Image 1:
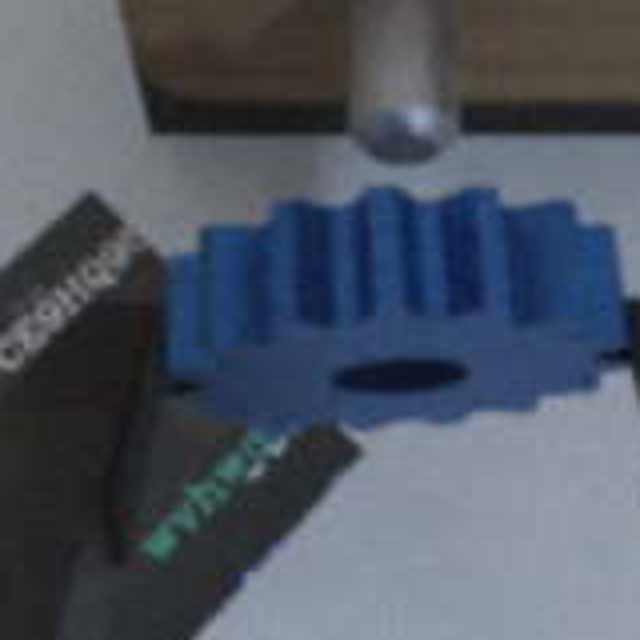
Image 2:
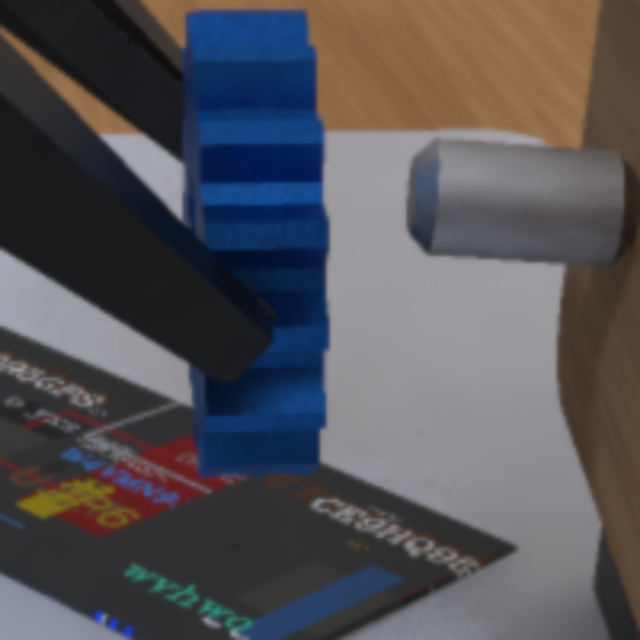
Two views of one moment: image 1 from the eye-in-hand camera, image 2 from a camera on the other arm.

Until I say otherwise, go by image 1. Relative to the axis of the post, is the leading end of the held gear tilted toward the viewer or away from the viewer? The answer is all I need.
Toward
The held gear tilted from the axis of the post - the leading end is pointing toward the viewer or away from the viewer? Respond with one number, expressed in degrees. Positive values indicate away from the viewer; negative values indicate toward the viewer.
-4
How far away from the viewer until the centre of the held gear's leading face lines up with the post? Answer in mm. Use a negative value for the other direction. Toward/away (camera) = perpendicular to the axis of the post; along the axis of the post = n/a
-6.1
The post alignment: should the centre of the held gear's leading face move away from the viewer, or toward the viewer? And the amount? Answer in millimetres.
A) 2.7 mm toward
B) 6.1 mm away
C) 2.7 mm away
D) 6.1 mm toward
D
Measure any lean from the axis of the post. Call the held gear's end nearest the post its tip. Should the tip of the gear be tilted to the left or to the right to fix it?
The tip should be tilted to the right.
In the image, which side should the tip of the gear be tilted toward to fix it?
Right
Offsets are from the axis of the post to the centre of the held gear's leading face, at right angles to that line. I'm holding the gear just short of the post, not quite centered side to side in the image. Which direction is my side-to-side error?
Leftward.
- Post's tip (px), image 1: (403, 150)
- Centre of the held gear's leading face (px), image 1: (392, 265)
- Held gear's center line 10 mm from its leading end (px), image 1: (399, 363)
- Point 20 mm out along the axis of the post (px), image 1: (406, 340)
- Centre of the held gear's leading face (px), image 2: (306, 242)
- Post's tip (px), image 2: (411, 195)
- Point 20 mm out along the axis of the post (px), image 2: (209, 180)
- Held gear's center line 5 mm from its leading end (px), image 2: (256, 243)
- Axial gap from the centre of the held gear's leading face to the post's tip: 9.9 mm
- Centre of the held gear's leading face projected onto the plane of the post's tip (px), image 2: (404, 249)
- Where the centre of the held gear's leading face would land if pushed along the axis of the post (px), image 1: (392, 176)
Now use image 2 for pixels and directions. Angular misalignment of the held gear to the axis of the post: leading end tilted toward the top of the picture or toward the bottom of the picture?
Up
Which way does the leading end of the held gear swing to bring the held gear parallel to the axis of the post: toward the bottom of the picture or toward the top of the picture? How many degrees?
5° down
